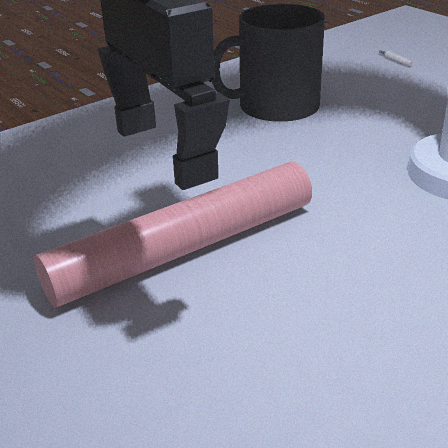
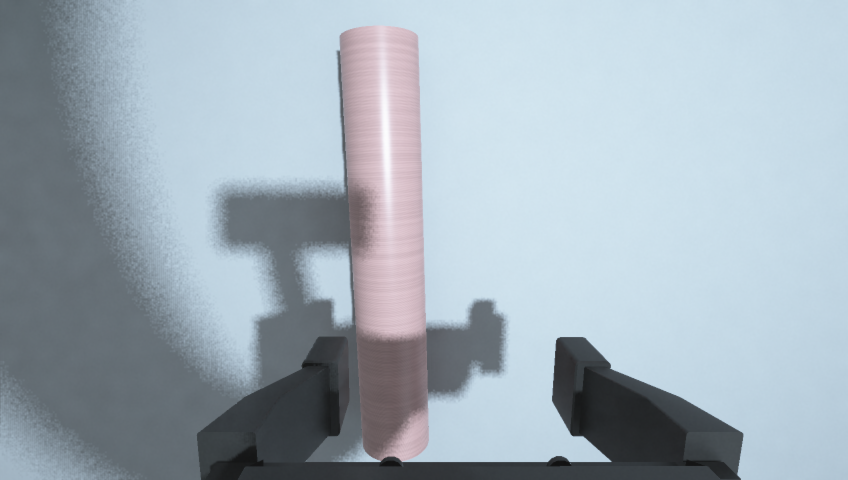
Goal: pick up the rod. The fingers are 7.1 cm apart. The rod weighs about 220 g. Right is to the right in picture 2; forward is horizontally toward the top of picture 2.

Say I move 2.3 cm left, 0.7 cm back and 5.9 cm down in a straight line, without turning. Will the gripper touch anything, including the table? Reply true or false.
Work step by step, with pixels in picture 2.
Path of the gripper's tip: (451, 370) to (396, 325)
Height above the table: 10.1 cm to 4.3 cm
Nothing is in the way.
Answer: false
